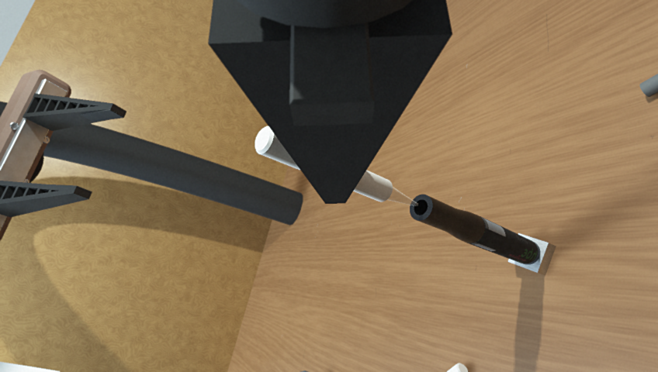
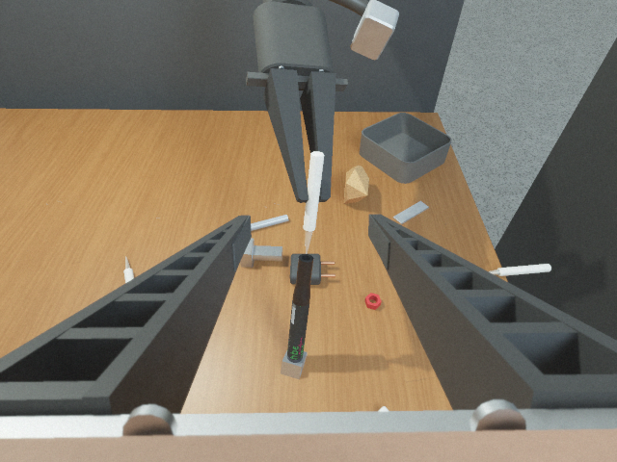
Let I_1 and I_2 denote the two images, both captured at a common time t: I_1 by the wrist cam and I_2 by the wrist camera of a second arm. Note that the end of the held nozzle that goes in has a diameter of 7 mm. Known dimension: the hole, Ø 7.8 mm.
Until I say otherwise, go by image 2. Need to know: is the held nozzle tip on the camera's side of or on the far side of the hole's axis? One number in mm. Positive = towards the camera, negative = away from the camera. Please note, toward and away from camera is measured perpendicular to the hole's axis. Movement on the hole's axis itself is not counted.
-0.7
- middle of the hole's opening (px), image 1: [420, 207]
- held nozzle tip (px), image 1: [416, 204]
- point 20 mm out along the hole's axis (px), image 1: [394, 196]
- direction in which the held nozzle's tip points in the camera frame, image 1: [0.72, 0.28, 0.64]
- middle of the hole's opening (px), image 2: [306, 257]
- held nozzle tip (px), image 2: [306, 253]
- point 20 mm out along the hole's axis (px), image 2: [308, 237]
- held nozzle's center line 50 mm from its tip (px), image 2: [312, 200]
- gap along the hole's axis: 4.2 mm
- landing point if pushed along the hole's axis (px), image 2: [305, 257]
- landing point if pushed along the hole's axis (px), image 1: [422, 207]
